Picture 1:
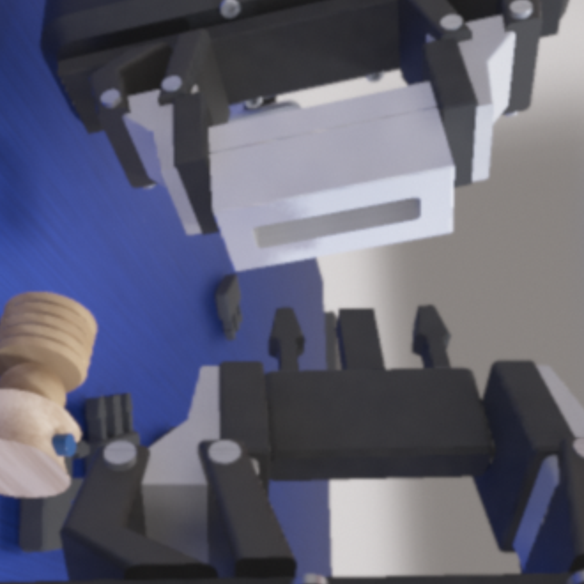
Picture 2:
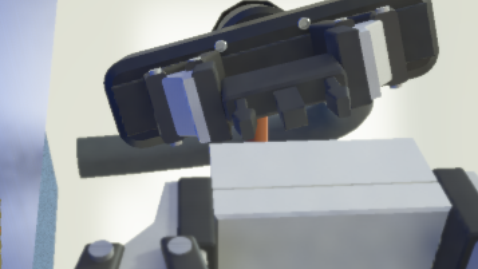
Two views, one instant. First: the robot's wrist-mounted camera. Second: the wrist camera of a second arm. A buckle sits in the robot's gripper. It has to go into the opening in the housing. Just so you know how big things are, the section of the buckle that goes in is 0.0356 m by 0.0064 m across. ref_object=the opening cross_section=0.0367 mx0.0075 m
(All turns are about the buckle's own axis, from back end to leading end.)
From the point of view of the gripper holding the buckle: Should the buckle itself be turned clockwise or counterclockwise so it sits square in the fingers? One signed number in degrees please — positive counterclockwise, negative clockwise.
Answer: -2
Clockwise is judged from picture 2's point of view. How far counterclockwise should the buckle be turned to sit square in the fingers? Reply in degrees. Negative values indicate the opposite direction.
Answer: 2
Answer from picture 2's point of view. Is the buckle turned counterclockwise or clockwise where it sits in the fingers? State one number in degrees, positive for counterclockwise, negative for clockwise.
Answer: -2
